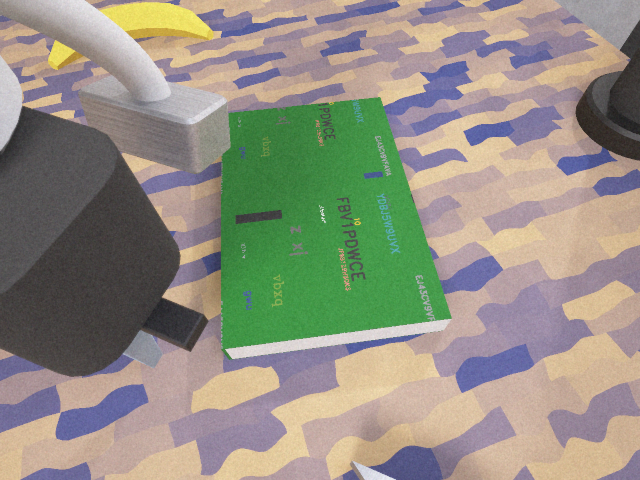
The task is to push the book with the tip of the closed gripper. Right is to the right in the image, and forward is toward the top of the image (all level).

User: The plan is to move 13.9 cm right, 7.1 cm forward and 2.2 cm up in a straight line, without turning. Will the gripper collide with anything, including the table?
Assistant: No.
